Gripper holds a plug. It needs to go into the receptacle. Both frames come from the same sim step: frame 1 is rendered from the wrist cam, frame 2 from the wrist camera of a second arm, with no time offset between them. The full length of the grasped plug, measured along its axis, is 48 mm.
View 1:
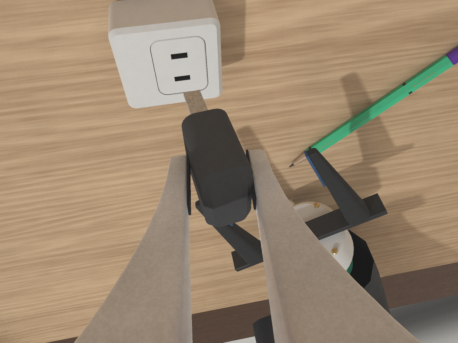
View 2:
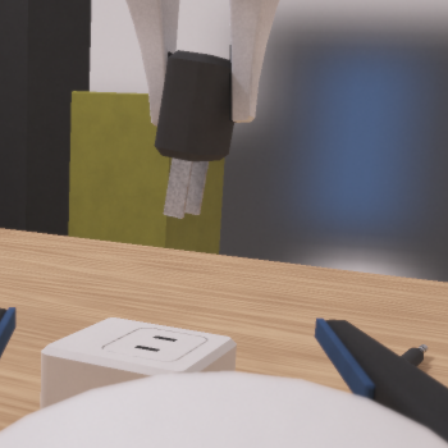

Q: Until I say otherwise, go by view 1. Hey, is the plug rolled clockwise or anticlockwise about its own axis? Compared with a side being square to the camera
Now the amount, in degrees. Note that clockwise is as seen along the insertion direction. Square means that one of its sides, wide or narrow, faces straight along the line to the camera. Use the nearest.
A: 10° clockwise

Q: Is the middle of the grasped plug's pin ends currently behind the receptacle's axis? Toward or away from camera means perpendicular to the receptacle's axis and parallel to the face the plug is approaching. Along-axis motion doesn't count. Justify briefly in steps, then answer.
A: View 1: tip at (192, 105), receptacle at (180, 67)
View 2: tip at (181, 214), receptacle at (156, 343)
Let g be the gap along the axis, d the offset away from view 1's camera, and s the offset to the right in view 1
s ≈ 2.2 mm
In view 1 it looks 14.6 mm out along the axis: 0.59 g + 0.81 d - 0.01 s = 14.6
In view 2 it looks 40.2 mm out along the axis: 0.96 g - 0.26 d - 0.11 s = 40.2
Solving: g = 39.3 mm, d = -10.6 mm
Final answer: No

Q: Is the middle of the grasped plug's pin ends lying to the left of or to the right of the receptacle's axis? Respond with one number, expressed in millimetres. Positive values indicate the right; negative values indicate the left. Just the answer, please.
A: +2.2

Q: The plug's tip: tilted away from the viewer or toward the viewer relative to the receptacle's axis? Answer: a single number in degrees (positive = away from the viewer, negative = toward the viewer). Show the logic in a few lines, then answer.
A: If it were straight, the plug would be seen about 42° from end-on
It's seen about 42° from end-on
Its tail end leans 42 - 42 = 0°
Final answer: 0

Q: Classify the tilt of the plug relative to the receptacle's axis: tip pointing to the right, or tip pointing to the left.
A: Left
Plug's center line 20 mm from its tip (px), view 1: (206, 140)
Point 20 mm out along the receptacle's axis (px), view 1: (185, 94)
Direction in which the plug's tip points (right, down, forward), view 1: [-0.30, -0.74, 0.60]
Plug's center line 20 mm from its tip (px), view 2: (192, 151)
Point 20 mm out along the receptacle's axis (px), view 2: (159, 280)
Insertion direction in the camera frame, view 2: [-0.04, 0.98, 0.19]
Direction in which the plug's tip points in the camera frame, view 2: [-0.15, 0.96, 0.23]
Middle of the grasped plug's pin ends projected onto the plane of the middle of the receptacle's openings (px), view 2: (175, 336)
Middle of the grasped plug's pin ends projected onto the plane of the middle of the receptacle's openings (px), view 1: (181, 46)
